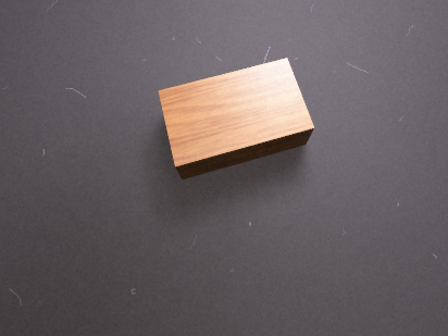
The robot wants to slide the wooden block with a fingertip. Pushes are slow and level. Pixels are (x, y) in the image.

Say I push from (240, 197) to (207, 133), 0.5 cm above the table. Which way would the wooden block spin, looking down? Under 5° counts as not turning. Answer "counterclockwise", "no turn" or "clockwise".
clockwise
